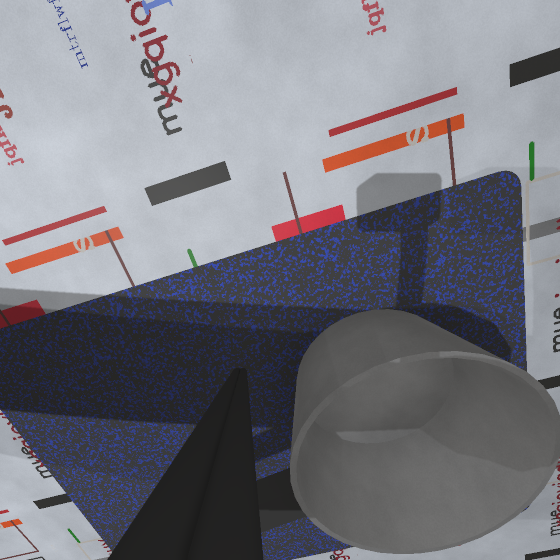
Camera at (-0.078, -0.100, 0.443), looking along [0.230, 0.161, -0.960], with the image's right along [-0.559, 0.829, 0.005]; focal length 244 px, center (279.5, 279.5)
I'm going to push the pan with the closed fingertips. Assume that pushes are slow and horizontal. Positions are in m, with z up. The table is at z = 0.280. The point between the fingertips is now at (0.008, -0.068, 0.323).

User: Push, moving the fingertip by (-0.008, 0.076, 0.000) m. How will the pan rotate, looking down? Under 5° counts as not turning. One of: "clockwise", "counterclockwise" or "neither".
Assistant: neither

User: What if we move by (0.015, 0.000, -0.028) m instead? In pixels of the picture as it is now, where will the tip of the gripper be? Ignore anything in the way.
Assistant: (235, 361)

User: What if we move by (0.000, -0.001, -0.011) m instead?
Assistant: (241, 359)

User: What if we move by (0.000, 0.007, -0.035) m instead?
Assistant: (256, 344)
